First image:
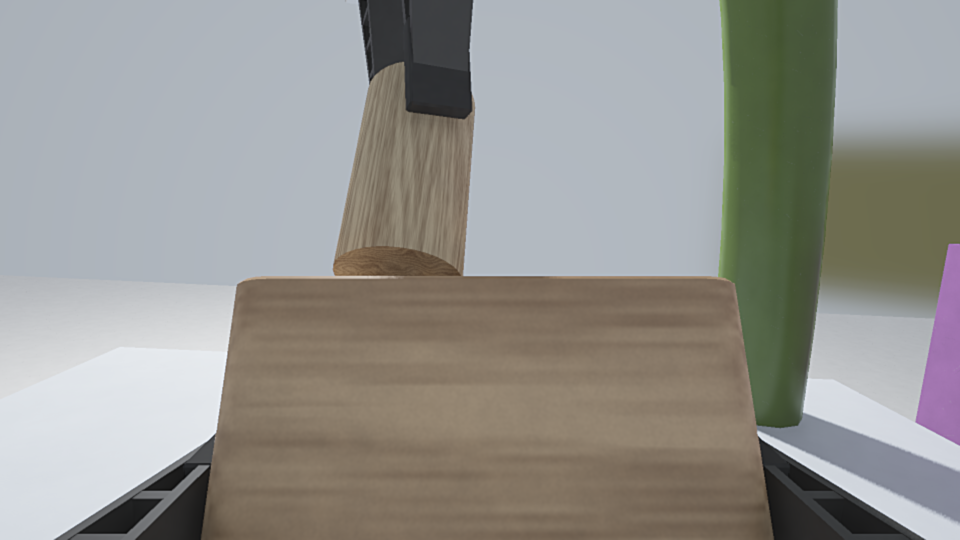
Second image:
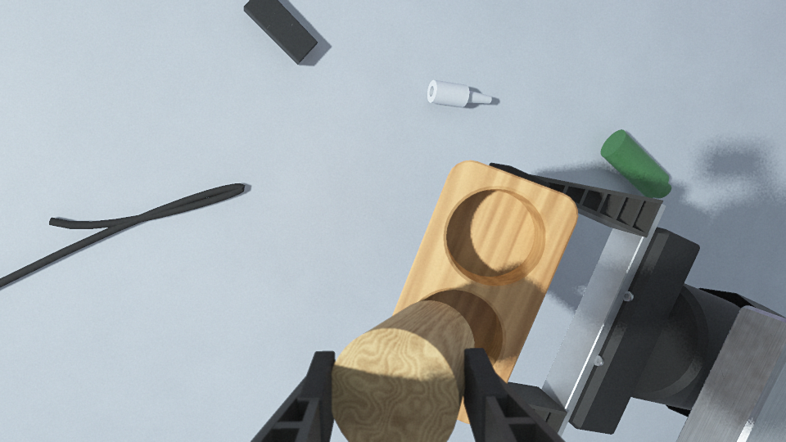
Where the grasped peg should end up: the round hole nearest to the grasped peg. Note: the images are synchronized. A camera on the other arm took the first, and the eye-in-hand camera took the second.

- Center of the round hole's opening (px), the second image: (454, 337)
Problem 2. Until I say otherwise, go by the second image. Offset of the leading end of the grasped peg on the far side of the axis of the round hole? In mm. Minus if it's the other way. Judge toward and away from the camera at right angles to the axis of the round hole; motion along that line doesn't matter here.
-0.4
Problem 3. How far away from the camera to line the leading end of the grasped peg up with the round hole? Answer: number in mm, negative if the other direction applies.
0.4
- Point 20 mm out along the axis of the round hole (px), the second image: (456, 358)
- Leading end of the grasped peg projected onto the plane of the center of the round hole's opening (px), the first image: (396, 315)
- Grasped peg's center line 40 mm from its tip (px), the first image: (416, 143)
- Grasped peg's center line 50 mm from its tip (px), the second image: (395, 391)
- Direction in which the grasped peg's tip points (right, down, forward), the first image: [-0.05, 0.89, -0.45]
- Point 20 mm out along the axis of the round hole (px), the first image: (408, 219)
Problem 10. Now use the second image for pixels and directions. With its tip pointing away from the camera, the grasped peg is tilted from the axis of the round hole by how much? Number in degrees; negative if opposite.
7
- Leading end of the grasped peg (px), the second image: (430, 344)
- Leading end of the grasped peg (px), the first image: (398, 278)
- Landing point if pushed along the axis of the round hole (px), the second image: (431, 336)
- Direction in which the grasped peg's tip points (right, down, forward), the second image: [0.25, 0.05, 0.97]
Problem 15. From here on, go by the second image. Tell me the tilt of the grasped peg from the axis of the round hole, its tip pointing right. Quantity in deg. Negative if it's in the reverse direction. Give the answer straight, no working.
8
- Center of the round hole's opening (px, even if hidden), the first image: (404, 307)
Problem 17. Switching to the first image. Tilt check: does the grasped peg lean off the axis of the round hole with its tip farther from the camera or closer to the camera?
Closer
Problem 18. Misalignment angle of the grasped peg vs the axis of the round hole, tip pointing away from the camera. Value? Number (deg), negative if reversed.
-9
